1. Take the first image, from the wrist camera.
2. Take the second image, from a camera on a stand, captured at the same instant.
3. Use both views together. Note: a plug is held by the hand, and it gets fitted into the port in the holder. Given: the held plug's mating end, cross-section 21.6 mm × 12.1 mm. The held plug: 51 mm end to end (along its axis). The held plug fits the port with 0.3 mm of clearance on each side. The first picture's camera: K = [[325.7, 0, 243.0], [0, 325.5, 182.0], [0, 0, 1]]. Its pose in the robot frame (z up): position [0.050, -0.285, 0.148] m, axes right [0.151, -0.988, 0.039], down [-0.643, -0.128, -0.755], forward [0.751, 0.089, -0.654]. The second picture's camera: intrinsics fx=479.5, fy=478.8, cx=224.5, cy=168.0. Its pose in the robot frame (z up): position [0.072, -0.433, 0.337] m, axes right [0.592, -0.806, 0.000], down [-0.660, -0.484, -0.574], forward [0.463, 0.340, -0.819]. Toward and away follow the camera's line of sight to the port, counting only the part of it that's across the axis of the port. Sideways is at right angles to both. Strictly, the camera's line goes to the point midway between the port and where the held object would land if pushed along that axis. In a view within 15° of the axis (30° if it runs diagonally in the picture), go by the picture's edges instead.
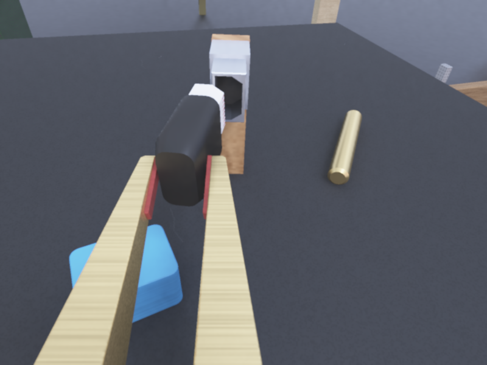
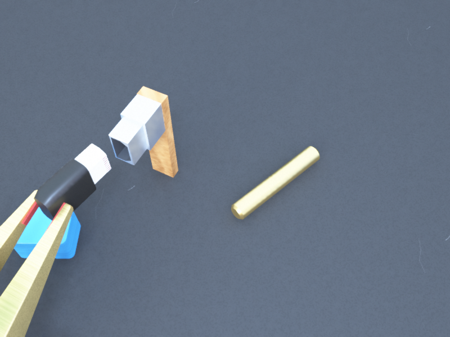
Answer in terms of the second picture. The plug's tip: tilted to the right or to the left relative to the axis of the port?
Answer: Right

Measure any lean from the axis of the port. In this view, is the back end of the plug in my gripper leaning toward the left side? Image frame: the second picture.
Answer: Yes
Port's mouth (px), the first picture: (228, 99)
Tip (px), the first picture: (211, 107)
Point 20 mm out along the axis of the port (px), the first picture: (227, 120)
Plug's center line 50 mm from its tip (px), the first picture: (178, 179)
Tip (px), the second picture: (102, 157)
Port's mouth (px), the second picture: (121, 150)
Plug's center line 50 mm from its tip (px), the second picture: (45, 210)
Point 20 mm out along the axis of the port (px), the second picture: (104, 172)
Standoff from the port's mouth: 11.2 mm
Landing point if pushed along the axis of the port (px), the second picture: (112, 145)
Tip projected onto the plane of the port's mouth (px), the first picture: (212, 96)

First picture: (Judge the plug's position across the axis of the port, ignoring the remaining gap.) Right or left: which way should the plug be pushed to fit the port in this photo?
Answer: It should be pushed to the right.

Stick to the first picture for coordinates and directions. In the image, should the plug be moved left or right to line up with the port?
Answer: Right
